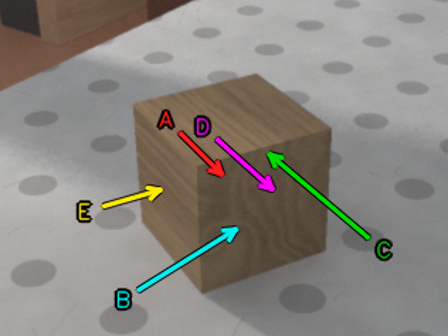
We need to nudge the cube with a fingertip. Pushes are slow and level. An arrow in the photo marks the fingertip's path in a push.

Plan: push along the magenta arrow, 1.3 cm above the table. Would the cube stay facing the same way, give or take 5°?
No.
